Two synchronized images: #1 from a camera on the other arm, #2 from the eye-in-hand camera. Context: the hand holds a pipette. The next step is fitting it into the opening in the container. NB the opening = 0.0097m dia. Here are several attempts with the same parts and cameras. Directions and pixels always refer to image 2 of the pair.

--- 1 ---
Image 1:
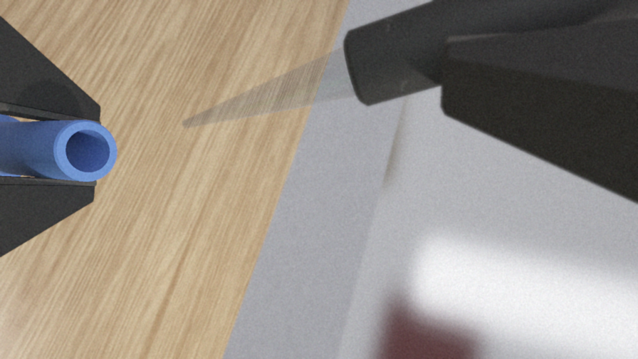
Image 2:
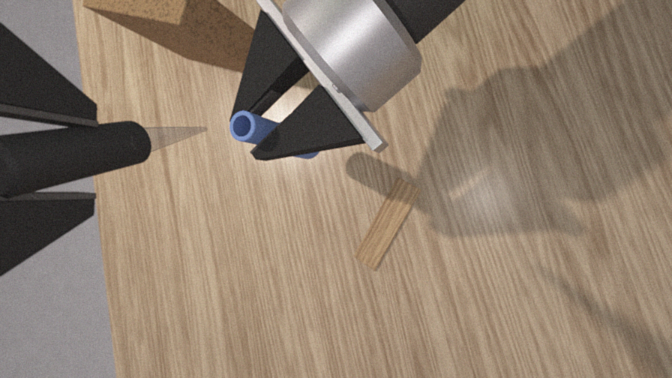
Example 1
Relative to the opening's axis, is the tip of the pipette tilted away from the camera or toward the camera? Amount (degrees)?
9 degrees away
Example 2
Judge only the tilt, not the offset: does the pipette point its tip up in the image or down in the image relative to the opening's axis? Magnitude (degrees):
14 degrees up
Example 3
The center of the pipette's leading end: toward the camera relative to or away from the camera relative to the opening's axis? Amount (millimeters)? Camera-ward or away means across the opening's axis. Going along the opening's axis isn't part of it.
3.9 mm toward

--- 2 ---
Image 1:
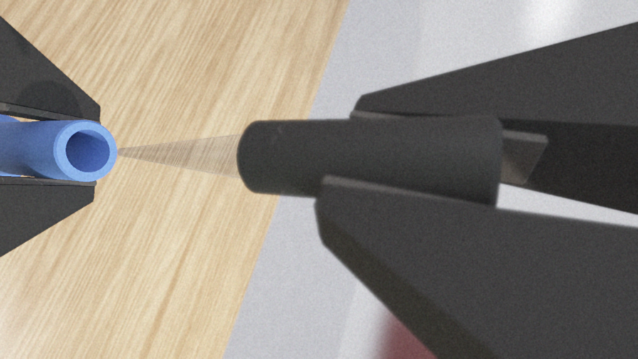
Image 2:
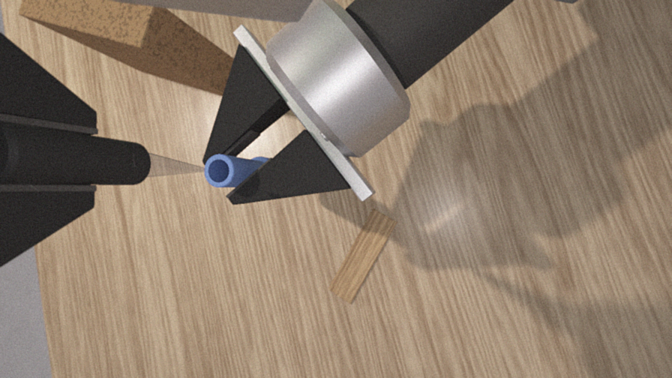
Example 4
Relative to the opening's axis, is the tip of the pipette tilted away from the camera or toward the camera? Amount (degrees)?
0 degrees
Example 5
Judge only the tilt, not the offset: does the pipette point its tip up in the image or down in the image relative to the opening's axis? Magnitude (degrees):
0 degrees
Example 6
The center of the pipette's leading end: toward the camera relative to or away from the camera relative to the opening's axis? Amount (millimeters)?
0.0 mm

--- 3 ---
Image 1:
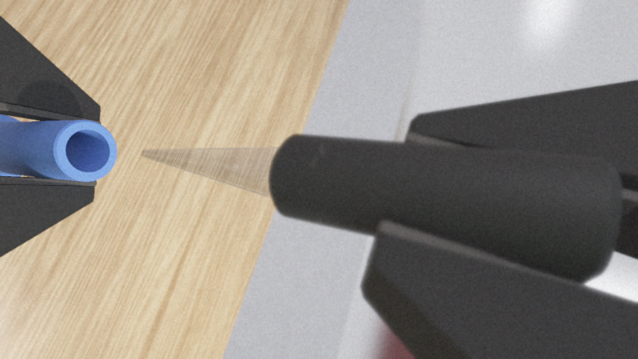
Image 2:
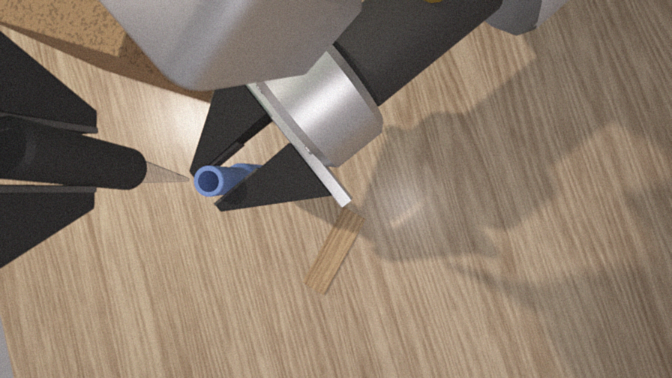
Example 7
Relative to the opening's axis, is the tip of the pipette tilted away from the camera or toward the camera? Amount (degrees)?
1 degree away
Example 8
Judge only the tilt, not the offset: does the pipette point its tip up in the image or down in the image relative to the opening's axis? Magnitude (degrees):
6 degrees down
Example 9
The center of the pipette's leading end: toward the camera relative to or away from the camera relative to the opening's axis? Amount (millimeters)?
1.1 mm toward

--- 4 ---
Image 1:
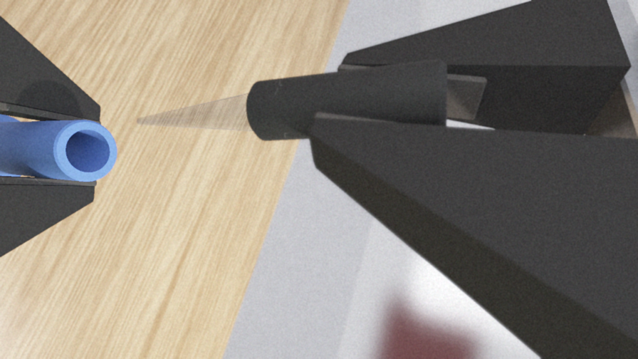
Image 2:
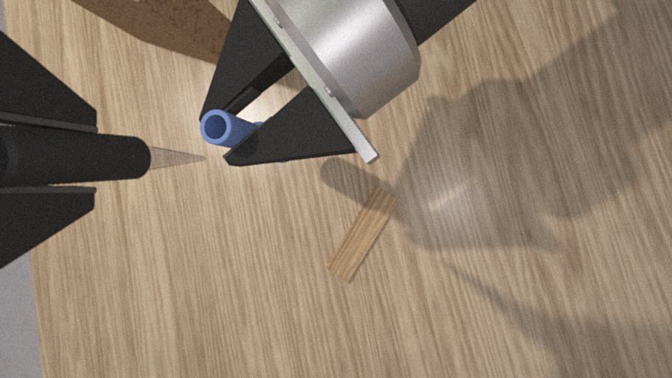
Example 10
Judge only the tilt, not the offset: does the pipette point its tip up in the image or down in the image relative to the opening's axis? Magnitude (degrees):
4 degrees up

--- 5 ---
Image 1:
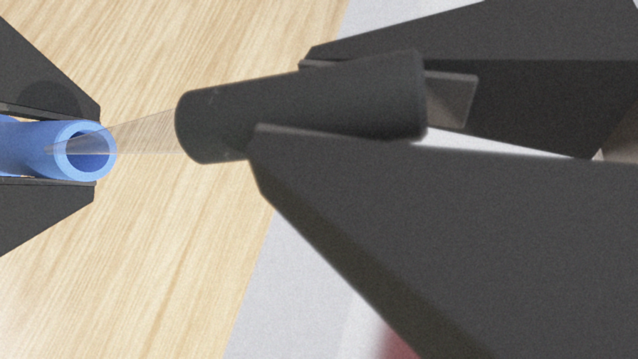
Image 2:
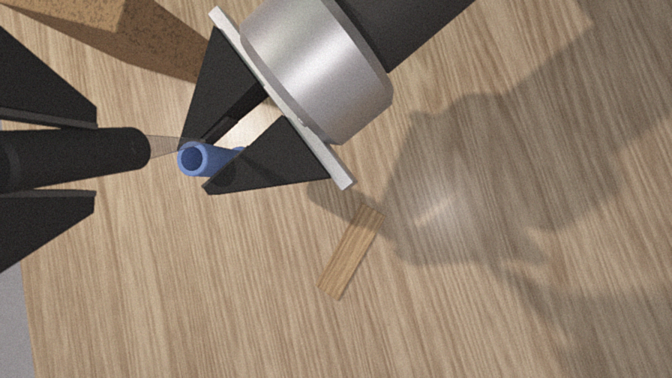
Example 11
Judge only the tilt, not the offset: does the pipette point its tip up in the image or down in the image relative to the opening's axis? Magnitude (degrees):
10 degrees up
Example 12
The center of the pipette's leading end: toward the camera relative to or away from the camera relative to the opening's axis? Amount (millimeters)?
5.7 mm toward

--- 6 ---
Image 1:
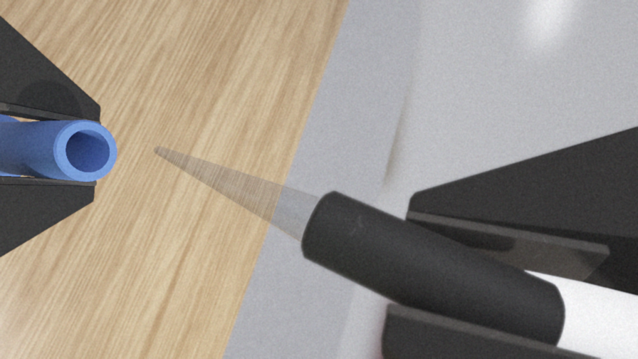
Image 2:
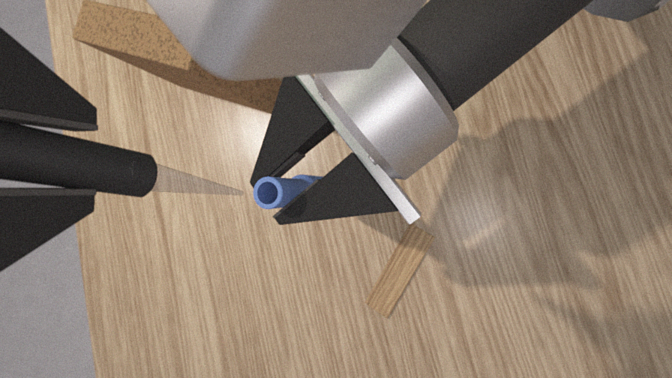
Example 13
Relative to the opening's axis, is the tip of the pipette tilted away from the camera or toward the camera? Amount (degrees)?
19 degrees toward
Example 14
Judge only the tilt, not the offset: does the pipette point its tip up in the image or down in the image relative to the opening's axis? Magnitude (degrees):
9 degrees down
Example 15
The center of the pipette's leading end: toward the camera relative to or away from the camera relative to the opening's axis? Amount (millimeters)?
1.4 mm toward
